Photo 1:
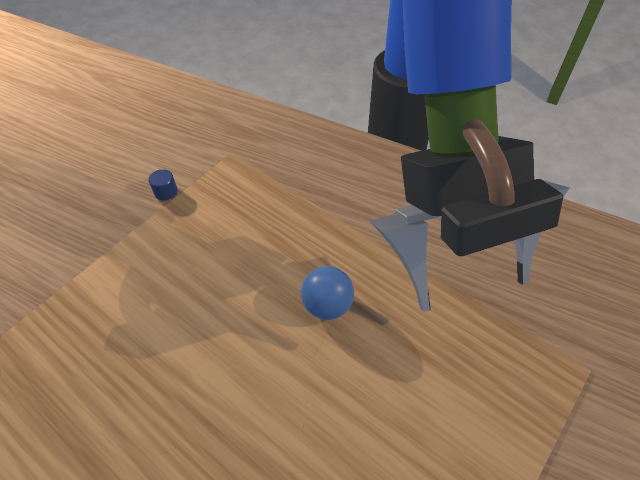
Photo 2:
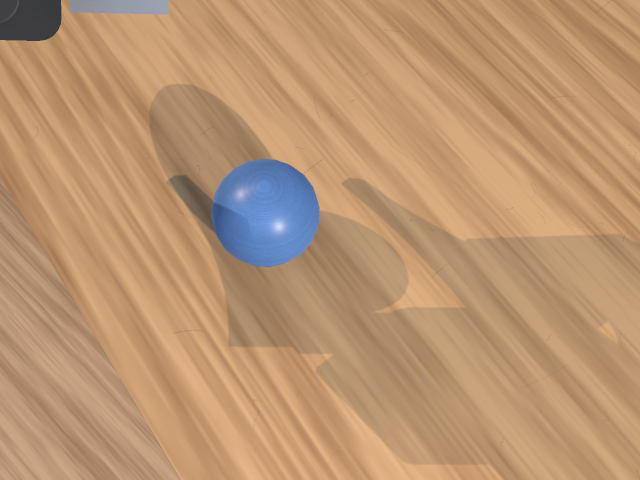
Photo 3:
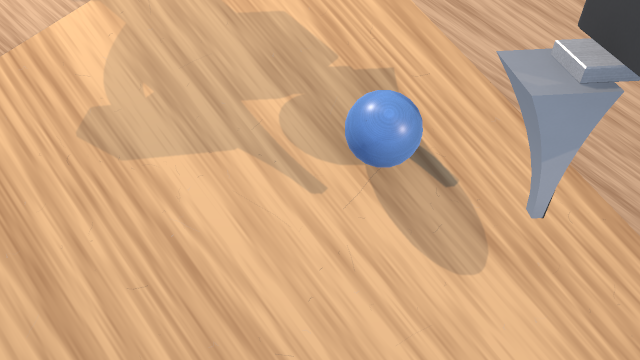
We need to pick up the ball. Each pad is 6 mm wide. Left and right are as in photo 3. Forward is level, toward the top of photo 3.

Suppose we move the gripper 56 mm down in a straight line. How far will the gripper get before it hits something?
All the way
